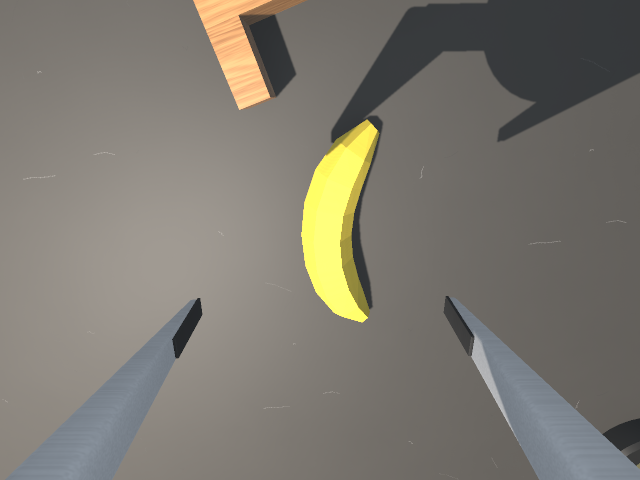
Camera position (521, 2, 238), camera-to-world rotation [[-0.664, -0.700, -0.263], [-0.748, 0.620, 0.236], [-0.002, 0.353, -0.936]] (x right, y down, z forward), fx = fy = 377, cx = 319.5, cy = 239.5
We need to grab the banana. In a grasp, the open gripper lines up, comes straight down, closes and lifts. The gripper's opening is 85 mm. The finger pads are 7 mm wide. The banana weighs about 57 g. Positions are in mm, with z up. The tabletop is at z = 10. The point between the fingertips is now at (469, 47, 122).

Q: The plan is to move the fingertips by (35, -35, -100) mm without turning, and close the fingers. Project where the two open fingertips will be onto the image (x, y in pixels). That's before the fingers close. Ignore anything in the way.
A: (250, 133) and (404, 131)

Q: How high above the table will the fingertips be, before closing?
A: 12 mm

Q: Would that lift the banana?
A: No.

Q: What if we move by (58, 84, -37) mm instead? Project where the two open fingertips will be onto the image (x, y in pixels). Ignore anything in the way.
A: (5, 288) and (192, 286)

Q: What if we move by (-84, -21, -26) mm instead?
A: (384, 370) and (570, 369)
